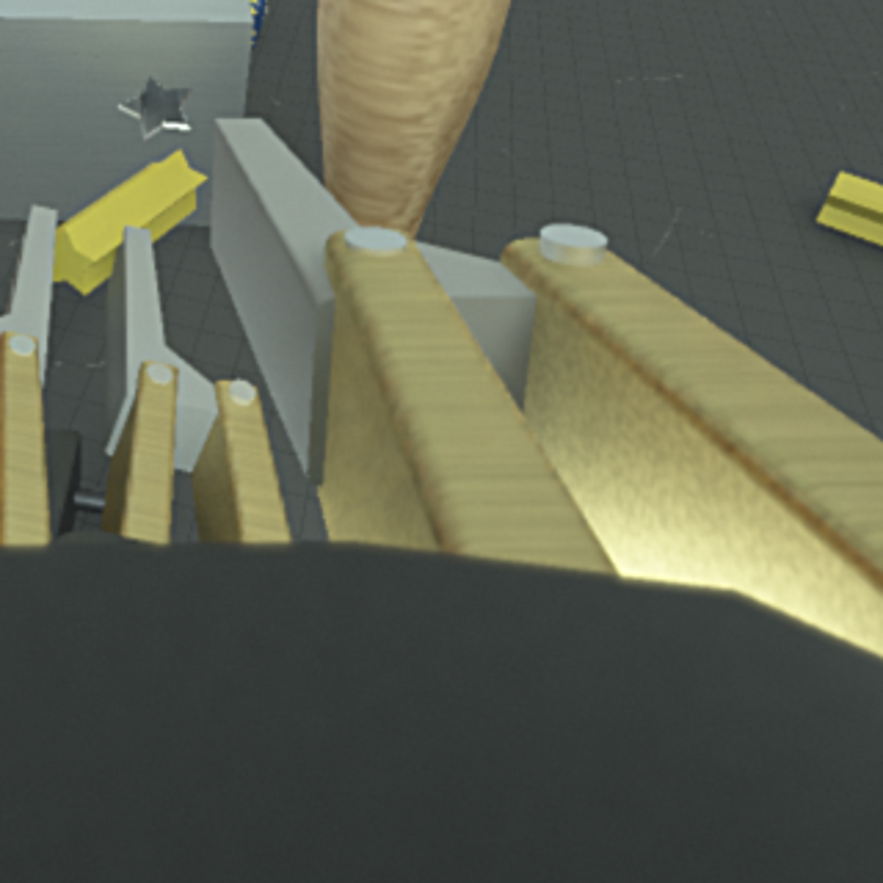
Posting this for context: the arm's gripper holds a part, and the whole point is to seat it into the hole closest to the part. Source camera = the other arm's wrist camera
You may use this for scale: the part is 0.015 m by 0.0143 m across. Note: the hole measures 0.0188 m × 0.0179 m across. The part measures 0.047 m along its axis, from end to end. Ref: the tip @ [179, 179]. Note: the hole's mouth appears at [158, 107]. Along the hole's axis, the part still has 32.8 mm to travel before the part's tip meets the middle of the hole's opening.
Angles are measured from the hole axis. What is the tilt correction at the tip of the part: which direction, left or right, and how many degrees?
Left, 32°
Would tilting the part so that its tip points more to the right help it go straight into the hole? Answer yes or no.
no
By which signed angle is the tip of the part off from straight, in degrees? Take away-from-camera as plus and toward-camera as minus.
+12°
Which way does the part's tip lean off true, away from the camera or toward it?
Away
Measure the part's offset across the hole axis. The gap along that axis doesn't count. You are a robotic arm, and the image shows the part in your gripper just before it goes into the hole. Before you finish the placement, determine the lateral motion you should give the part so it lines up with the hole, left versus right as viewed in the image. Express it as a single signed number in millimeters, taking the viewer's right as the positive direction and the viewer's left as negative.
-3.9 mm
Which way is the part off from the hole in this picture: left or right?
right
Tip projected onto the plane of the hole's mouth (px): [173, 107]
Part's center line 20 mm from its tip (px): [134, 212]
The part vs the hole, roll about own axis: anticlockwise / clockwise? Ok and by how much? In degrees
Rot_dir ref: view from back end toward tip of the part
13° clockwise
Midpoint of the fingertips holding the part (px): [82, 246]
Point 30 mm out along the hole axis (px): [162, 172]
